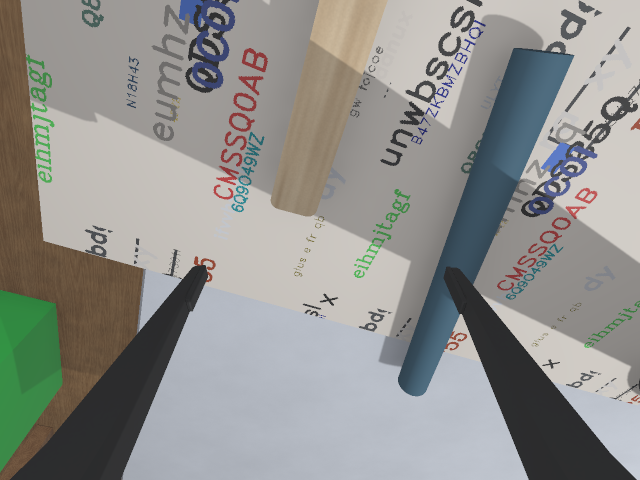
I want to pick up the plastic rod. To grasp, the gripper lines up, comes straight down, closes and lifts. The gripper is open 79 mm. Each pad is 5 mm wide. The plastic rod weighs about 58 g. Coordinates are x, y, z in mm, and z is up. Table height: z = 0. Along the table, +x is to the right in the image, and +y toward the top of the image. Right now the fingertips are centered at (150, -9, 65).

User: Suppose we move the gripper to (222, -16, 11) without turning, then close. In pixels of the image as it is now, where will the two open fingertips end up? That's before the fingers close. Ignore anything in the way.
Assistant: (394, 211) and (562, 212)

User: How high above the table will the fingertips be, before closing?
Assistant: 11 mm

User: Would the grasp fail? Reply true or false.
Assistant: false

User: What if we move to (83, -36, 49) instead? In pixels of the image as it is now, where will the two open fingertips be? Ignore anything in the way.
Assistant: (71, 294) and (260, 295)

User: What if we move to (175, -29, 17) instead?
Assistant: (295, 240) and (460, 241)

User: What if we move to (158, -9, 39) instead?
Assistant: (245, 230) and (446, 231)

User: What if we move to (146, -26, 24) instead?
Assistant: (230, 242) and (402, 243)

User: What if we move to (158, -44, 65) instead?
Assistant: (244, 339) and (447, 342)

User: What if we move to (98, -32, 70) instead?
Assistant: (70, 327) and (289, 329)
